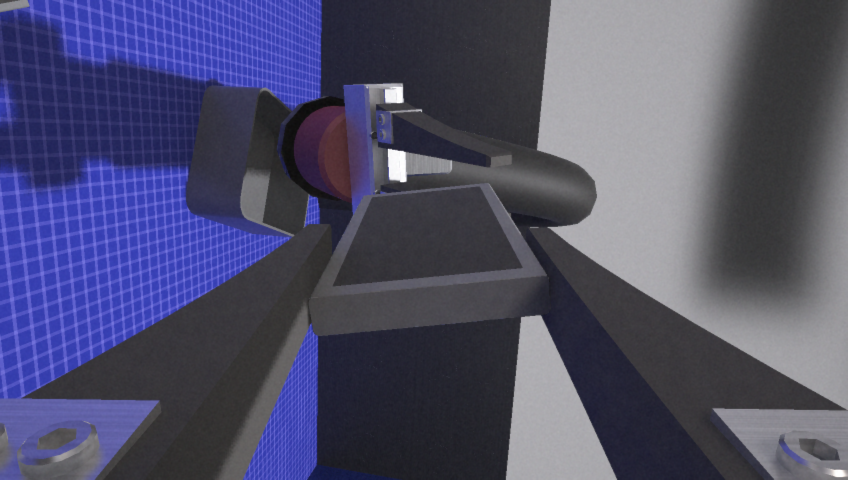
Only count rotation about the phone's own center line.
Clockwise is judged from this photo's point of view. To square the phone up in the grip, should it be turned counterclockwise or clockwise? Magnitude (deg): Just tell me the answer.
7 degrees clockwise
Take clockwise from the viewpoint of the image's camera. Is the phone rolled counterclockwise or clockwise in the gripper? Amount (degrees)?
7 degrees counterclockwise
